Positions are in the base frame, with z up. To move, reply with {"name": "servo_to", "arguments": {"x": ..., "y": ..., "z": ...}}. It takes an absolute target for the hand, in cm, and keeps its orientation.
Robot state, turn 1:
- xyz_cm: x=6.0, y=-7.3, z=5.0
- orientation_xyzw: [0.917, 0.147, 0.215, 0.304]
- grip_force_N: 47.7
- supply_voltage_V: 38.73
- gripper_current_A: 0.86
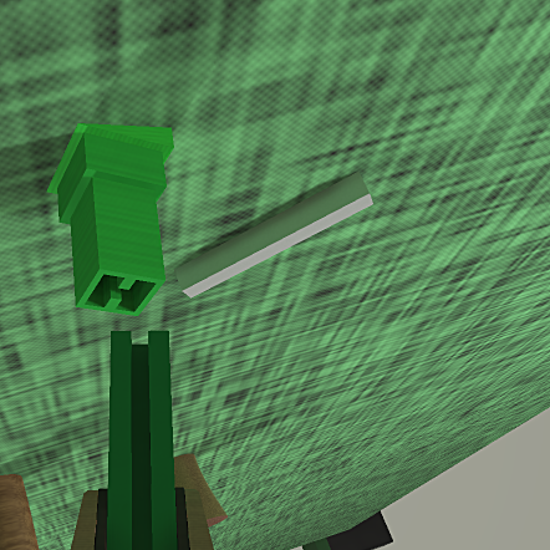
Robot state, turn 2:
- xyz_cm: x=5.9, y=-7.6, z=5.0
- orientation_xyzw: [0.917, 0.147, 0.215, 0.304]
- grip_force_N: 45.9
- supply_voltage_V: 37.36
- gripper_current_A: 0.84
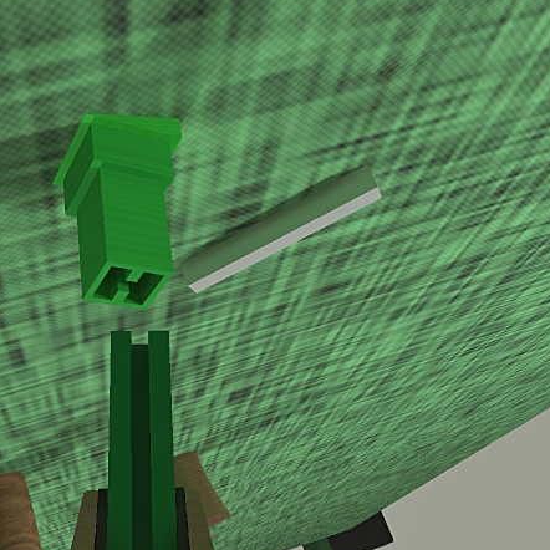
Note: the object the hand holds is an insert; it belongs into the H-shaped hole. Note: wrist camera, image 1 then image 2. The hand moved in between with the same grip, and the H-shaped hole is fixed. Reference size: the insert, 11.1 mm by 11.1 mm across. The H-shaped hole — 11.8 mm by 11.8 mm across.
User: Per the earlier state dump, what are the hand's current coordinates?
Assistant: x=5.9, y=-7.6, z=5.0

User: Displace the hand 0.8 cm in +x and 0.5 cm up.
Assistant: {"name": "servo_to", "arguments": {"x": 6.7, "y": -7.6, "z": 5.5}}
